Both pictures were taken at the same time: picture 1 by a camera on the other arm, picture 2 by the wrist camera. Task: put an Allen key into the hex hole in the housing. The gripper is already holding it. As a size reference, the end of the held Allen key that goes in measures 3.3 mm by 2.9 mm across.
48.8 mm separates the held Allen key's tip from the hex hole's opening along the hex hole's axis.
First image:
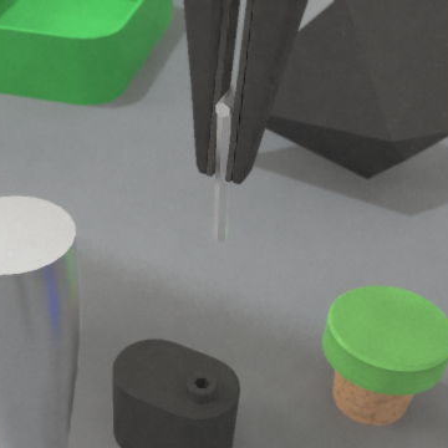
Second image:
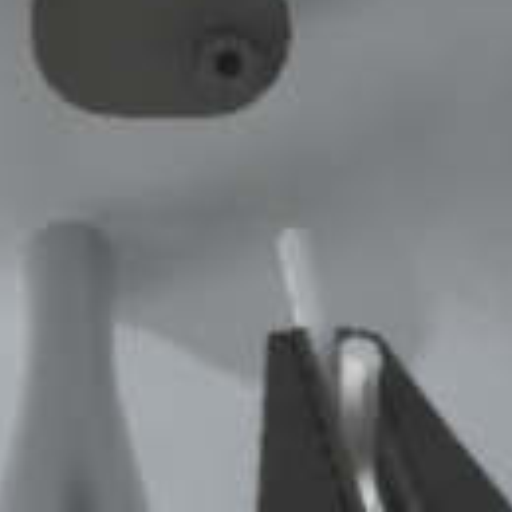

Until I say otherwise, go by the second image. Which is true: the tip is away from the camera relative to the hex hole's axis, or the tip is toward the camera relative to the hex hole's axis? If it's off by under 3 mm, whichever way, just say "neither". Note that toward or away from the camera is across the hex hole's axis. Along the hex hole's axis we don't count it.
neither
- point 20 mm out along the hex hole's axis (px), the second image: (246, 123)
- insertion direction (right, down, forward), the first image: [-0.02, 0.74, 0.67]
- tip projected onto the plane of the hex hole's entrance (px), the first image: (206, 385)
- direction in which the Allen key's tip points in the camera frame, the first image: [0.04, 0.67, 0.74]
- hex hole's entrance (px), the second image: (229, 64)

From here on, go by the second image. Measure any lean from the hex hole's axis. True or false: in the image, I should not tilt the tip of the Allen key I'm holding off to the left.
False

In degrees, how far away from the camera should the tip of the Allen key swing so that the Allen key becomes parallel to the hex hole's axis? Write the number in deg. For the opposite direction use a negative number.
+6.0

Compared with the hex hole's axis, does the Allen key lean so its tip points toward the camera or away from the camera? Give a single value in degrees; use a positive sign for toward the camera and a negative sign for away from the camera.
+6.0

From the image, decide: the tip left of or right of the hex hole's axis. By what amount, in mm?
1 mm right
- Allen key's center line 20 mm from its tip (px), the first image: (223, 166)

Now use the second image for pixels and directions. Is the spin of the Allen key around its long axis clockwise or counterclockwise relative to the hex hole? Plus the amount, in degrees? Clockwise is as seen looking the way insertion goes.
Hard to tell from this view: probably between 13.0 degrees clockwise and 20.0 degrees counterclockwise. I'd look again from closer, or from another side.
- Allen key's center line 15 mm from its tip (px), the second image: (316, 329)
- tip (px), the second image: (292, 238)
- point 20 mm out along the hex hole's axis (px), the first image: (207, 328)
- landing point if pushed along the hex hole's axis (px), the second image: (238, 68)
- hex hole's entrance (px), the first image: (202, 382)
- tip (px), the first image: (220, 238)
